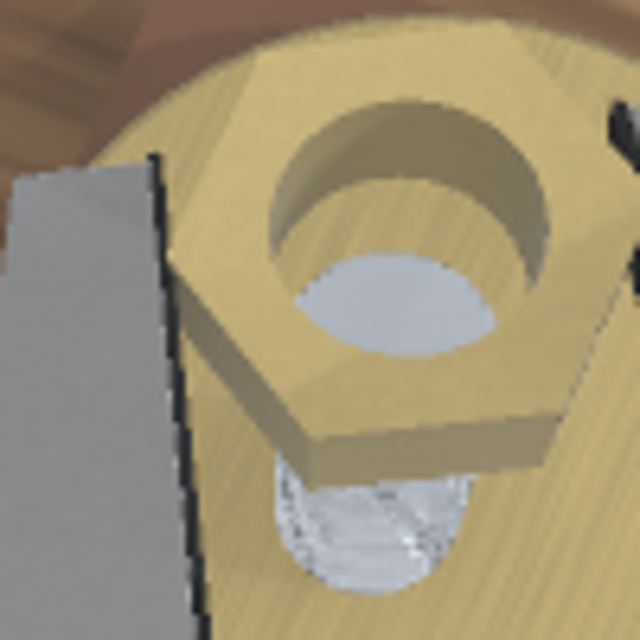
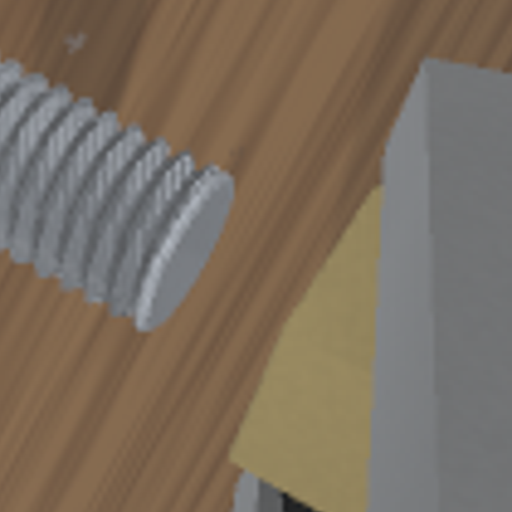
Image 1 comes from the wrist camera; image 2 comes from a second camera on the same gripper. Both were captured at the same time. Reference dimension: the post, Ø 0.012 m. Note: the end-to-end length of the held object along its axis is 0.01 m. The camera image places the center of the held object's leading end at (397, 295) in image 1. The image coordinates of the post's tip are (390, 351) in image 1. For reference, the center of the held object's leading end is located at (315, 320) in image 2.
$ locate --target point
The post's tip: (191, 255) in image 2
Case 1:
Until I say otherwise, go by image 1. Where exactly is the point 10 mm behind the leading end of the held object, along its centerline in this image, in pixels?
(407, 227)
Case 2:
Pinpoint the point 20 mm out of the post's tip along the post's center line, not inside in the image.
(408, 223)
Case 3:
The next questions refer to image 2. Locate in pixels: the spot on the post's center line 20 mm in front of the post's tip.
(470, 404)
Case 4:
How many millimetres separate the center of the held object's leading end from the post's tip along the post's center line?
9.1 mm
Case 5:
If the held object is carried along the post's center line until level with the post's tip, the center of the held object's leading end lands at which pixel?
(191, 254)
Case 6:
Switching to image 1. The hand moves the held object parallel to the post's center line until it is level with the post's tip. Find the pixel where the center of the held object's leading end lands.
(389, 349)
